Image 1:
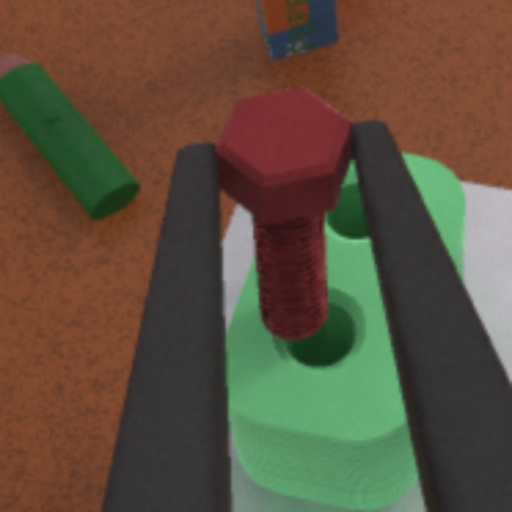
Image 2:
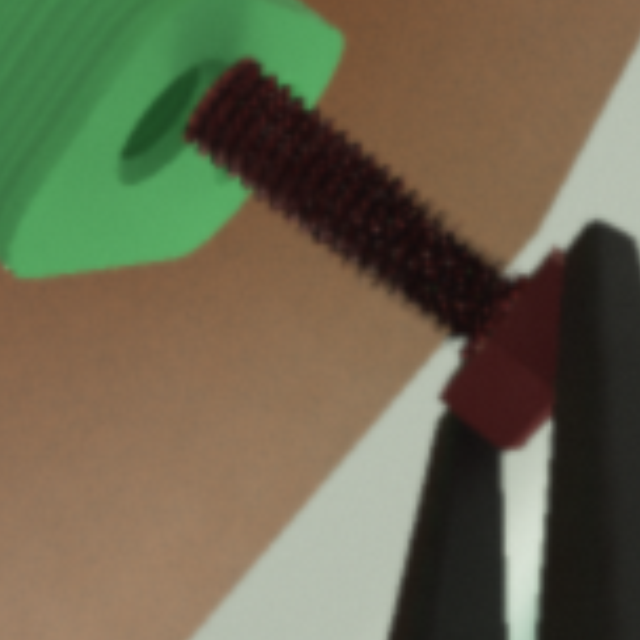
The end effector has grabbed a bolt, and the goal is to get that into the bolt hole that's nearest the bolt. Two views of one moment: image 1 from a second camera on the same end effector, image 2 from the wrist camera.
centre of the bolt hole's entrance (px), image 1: (319, 328)
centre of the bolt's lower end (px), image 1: (294, 313)
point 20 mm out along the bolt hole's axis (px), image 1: (311, 269)
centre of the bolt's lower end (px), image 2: (216, 98)
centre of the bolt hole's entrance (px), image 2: (172, 122)
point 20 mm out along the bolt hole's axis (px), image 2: (318, 239)
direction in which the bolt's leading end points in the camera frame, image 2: [-0.79, -0.62, 0.02]
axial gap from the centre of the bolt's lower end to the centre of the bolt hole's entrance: 2 mm
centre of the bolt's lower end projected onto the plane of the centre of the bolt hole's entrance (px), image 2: (202, 86)
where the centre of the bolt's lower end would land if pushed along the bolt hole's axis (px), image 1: (295, 318)

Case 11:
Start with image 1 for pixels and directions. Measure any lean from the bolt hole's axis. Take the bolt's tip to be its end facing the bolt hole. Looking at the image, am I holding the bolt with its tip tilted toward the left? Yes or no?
Yes

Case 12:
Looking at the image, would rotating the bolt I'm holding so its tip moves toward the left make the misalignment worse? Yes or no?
Yes

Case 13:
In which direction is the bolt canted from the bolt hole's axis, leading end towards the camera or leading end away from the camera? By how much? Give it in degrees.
5° towards

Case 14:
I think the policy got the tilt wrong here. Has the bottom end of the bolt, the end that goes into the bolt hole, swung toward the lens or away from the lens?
toward

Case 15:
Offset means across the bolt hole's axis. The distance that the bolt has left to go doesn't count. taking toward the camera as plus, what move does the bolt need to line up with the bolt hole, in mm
+3 mm
